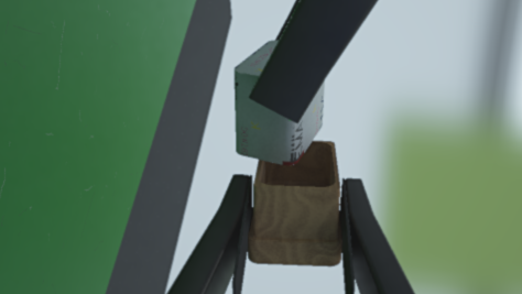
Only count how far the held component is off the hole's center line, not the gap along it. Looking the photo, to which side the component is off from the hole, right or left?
Left

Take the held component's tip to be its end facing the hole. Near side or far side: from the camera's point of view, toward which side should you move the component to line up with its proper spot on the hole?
Near side

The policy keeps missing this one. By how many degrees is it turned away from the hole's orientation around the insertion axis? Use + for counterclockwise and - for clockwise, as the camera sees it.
-19°

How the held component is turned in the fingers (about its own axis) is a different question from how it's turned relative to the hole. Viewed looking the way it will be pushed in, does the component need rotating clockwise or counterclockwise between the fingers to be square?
counterclockwise

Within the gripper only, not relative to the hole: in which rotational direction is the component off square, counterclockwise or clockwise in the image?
Clockwise

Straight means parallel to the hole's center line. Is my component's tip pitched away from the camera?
Yes.
